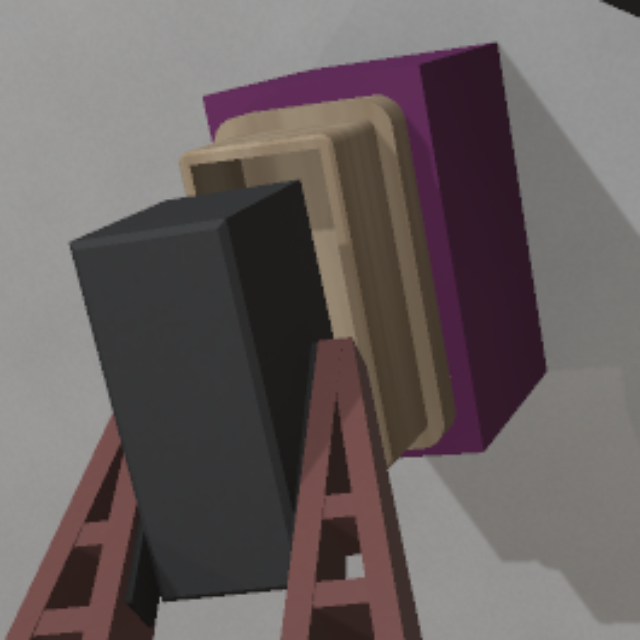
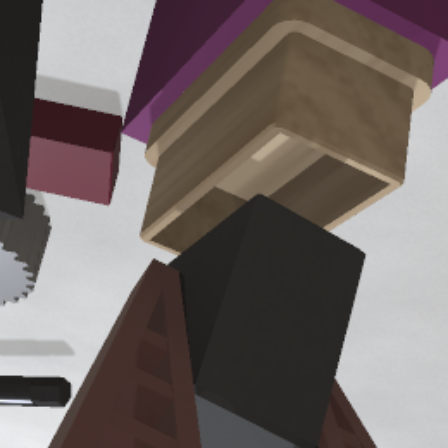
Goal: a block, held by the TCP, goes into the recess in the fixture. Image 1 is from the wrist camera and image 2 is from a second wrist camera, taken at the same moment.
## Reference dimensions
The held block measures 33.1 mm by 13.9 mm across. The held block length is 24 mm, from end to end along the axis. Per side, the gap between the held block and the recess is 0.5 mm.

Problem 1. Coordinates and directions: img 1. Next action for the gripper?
Tilt the block's rear end 7 degrees to the left, pivoting on its leading end. Move the block 2.2 mm to the left and 1.2 mm toward the top of the picture. Then push it straight in.
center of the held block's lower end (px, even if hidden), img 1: [271, 350]
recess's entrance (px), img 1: [286, 315]
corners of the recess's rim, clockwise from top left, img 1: [189, 165], [319, 148], [379, 460], [255, 467]
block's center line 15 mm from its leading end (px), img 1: [223, 392]
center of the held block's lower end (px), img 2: [239, 269]
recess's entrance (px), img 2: [259, 214]
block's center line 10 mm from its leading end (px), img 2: [216, 343]
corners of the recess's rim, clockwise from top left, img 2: [149, 240], [280, 132], [390, 184], [243, 278]
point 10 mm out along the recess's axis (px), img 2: [246, 285]
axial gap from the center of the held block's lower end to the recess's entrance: 9.2 mm
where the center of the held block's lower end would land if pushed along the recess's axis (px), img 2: [252, 204]
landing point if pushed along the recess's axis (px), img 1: [305, 327]
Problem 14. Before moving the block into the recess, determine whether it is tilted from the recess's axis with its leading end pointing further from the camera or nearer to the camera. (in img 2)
further
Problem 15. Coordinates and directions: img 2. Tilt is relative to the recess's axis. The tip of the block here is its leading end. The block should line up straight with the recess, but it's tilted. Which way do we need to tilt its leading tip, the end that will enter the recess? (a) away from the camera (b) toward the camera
b
